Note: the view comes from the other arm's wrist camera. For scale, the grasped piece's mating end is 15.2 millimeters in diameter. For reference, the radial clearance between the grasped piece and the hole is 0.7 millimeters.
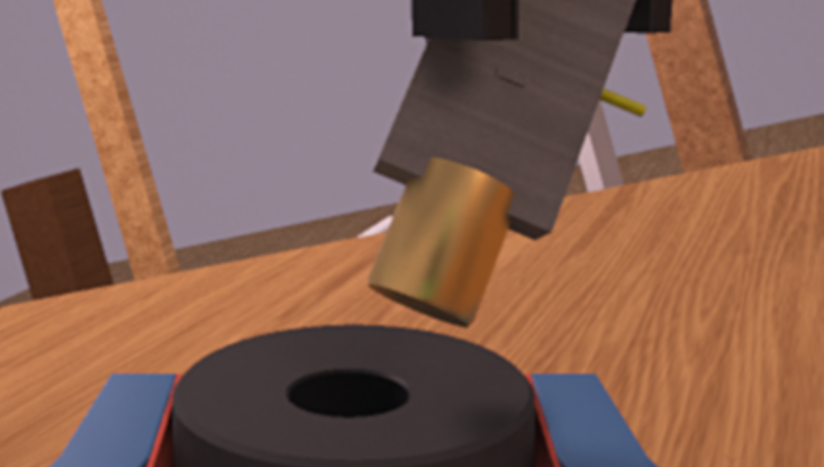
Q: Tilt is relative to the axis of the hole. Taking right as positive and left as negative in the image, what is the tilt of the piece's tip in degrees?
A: -22°
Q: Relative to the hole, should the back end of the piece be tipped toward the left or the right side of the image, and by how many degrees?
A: Toward the left side, 22 degrees
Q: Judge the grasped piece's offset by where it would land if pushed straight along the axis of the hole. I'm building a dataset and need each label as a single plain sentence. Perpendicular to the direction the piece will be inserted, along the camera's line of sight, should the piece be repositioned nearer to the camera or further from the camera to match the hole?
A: It should be repositioned further from the camera.
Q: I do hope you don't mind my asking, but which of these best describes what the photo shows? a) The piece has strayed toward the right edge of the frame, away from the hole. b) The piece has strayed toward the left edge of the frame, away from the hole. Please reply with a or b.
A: a
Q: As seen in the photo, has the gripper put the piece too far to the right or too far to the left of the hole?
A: It has put it too far to the right.
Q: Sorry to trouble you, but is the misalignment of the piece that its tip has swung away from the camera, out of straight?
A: No
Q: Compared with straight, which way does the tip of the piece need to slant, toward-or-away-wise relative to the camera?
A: Away from the camera
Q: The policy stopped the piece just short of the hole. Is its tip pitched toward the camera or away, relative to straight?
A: Its tip is pitched toward the camera.
